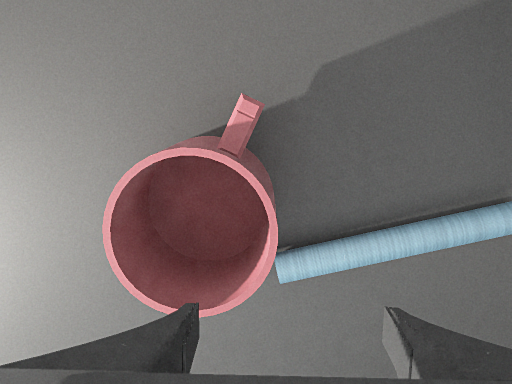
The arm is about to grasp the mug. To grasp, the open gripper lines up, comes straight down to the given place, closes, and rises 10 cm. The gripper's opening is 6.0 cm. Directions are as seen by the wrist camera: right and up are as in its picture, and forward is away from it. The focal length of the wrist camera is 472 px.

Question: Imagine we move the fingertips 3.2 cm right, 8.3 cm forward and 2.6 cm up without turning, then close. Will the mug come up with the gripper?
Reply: No.

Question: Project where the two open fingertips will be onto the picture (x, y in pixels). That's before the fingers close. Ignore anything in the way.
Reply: [283, 224] and [403, 226]

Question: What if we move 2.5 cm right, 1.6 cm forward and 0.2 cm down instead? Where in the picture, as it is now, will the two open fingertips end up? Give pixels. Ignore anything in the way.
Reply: [274, 313] and [440, 316]

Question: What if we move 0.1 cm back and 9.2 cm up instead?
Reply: [198, 37] and [383, 40]
